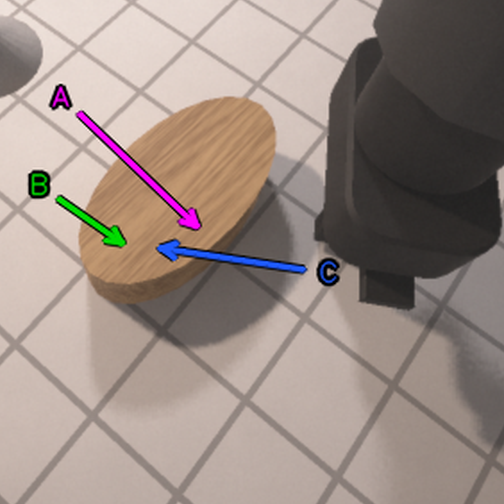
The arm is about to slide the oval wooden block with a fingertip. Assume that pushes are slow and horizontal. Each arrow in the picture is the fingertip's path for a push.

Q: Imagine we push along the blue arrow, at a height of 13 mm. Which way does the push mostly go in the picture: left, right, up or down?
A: left

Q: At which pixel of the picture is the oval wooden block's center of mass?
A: [180, 198]

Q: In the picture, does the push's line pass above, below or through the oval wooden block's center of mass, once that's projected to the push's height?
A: Below it

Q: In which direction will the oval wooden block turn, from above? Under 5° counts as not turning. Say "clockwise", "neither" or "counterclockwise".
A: clockwise
